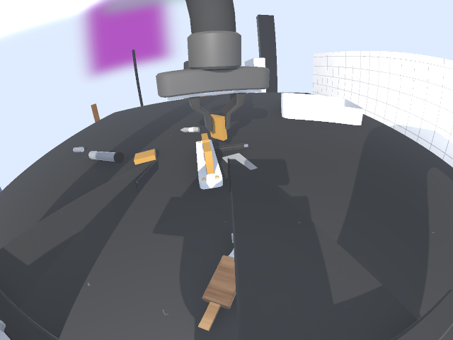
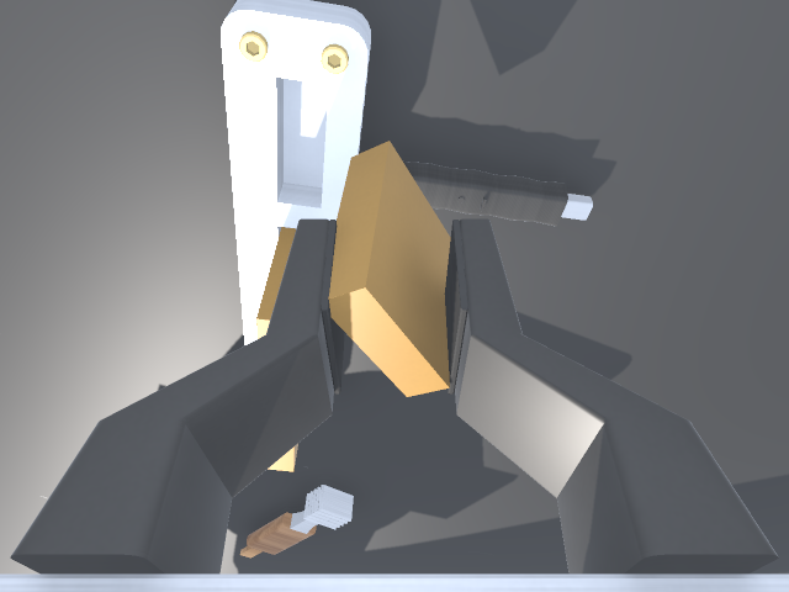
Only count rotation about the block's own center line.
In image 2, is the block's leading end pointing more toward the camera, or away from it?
Away
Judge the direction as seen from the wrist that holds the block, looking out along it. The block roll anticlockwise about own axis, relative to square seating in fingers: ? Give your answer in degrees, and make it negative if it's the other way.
29
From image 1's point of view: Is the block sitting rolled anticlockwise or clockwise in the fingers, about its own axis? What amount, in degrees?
Anticlockwise, 29 deg
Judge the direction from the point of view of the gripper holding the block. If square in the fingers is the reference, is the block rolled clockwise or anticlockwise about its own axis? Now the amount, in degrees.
Anticlockwise, 29 deg
